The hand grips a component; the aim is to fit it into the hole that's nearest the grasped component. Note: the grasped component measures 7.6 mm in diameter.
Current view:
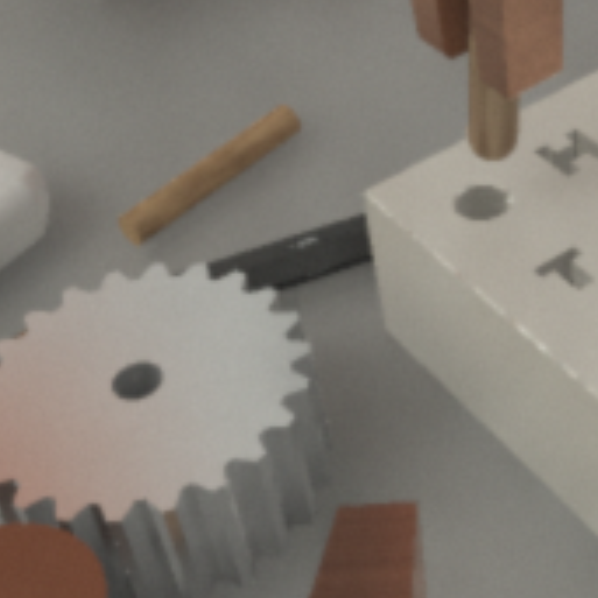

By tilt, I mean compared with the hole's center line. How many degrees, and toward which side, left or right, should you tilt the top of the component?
6 degrees, left
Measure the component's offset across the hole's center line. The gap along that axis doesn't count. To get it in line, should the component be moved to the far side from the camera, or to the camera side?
To the camera side, 2 mm.
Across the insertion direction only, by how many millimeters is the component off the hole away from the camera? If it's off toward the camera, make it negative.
+2 mm
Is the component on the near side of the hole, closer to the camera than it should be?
No
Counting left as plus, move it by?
2 mm
